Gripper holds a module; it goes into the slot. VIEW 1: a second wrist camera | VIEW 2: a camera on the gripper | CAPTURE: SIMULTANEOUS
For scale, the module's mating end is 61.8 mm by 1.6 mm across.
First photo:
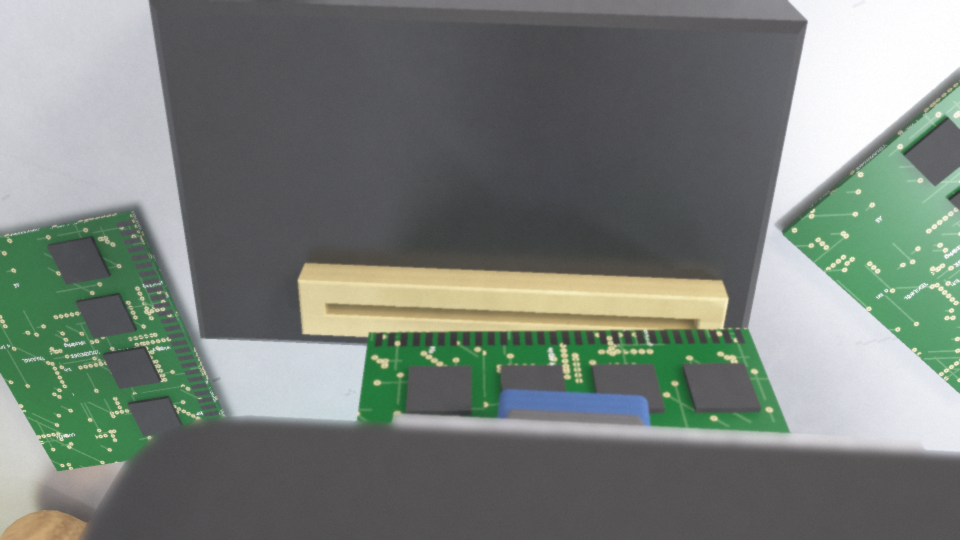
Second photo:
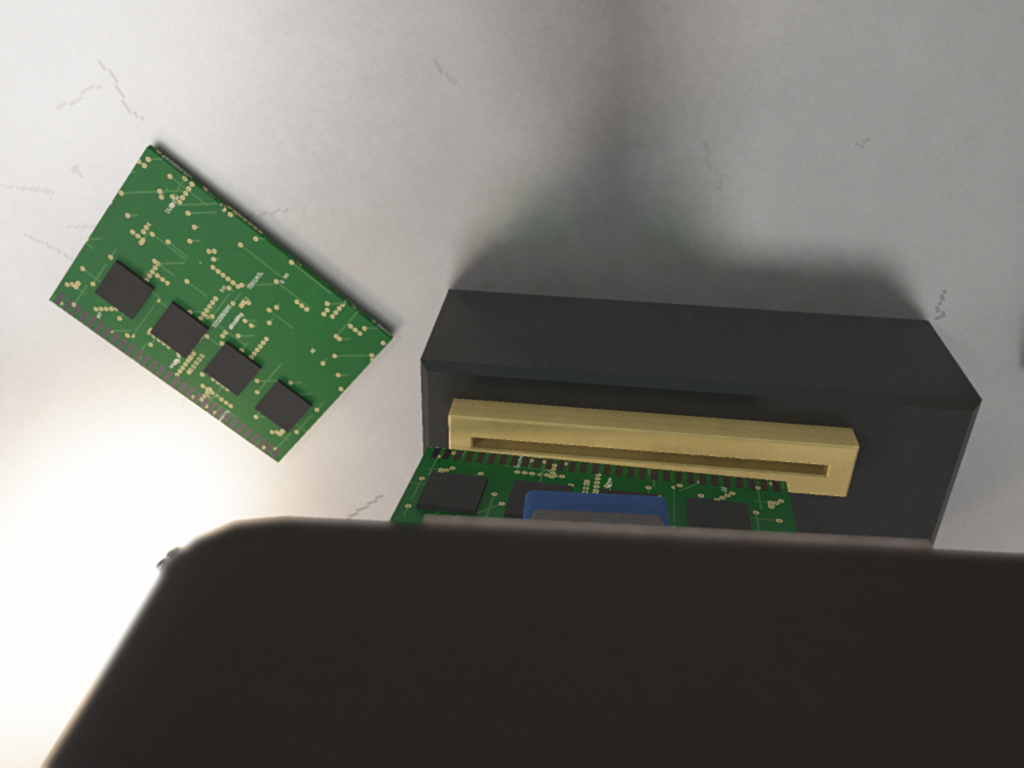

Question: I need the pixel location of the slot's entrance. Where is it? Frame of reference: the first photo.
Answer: (510, 317)

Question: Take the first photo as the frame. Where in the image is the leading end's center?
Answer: (558, 333)

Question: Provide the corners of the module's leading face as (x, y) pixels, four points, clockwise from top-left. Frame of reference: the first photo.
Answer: (375, 331), (741, 327), (740, 335), (375, 338)

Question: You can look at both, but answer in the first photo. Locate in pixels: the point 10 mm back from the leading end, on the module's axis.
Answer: (564, 373)

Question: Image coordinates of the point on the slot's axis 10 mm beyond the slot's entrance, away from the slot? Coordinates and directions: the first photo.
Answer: (509, 351)

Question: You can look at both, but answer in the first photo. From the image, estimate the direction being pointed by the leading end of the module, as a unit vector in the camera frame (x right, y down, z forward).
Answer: [-0.02, -0.57, 0.82]

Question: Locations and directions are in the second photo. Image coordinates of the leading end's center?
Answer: (601, 466)

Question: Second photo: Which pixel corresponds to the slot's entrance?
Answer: (647, 457)

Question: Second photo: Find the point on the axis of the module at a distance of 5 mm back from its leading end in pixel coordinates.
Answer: (599, 481)

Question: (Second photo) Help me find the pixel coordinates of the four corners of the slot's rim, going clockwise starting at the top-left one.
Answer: (474, 438), (826, 465), (823, 476), (474, 448)

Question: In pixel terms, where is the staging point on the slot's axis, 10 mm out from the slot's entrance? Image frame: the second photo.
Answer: (648, 491)

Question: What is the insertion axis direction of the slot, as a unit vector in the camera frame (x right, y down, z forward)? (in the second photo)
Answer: [0.11, -0.50, 0.86]

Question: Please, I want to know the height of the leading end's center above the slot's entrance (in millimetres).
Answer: 4.1

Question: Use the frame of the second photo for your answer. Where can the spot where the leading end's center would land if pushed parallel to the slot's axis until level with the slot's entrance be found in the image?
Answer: (601, 453)

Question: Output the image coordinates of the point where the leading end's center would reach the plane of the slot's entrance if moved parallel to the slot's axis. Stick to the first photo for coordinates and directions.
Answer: (558, 319)

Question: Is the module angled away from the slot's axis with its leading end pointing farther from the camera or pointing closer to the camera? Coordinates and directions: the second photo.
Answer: farther

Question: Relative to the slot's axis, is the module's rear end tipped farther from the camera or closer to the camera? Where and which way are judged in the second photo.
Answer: closer

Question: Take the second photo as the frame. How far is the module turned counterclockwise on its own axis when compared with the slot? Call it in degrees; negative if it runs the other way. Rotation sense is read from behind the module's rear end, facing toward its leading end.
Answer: 1

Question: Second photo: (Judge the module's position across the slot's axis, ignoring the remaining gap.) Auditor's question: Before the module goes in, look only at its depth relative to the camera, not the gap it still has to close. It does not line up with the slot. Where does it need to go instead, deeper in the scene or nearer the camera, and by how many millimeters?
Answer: Deeper in the scene, 0.7 mm

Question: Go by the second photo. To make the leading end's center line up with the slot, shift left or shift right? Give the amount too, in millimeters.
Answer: 7.9 mm right

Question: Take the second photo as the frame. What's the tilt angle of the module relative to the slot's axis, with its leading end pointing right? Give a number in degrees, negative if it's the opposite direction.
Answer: 3

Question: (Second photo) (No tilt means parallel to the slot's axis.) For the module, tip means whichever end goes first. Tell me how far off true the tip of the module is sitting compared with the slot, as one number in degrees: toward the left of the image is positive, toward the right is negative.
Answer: -3°
